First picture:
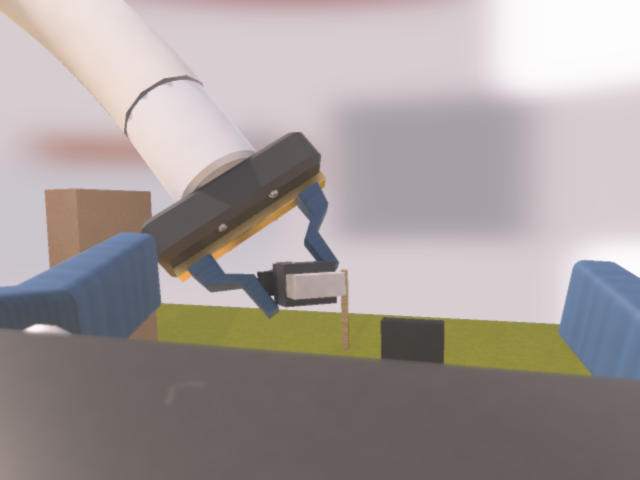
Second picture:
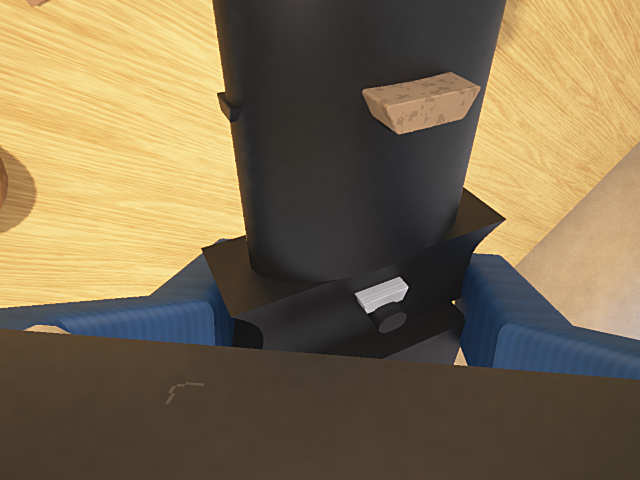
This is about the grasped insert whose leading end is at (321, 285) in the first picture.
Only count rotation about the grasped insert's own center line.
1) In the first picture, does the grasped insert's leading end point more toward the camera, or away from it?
toward

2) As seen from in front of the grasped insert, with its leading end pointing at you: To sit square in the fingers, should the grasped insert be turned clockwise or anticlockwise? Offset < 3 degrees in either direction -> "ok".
anticlockwise

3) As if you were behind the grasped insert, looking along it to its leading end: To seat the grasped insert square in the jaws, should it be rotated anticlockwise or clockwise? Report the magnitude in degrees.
32 degrees clockwise

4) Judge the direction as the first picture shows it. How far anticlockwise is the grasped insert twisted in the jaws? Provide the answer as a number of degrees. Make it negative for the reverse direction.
-32
